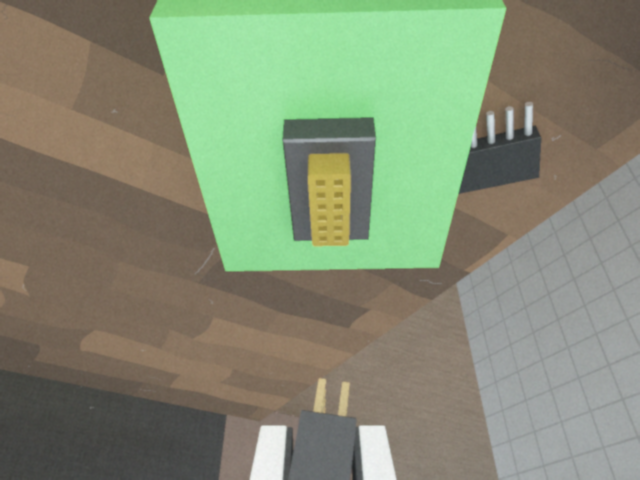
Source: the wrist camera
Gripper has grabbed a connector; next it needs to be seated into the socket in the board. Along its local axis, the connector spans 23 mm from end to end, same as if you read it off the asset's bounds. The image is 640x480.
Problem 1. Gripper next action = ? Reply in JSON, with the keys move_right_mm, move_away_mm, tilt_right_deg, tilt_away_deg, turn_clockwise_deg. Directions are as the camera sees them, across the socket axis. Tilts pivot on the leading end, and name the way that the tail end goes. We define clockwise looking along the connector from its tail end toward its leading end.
{"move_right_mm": 0.0, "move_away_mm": -0.4, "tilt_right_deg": 9, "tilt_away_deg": 1, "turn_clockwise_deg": -1}
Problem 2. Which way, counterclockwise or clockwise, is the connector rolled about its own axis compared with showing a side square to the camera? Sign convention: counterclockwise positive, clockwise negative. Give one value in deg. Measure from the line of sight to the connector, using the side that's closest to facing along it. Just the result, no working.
2
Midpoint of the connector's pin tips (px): (333, 406)
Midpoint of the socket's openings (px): (329, 213)
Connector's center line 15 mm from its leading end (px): (323, 473)
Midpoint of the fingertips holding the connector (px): (322, 446)
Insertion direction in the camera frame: [0.00, -0.77, 0.64]
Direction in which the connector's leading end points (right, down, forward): [0.15, -0.74, 0.65]
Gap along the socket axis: 61.3 mm
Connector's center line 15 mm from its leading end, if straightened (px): (334, 474)
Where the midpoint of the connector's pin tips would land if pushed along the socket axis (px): (329, 213)
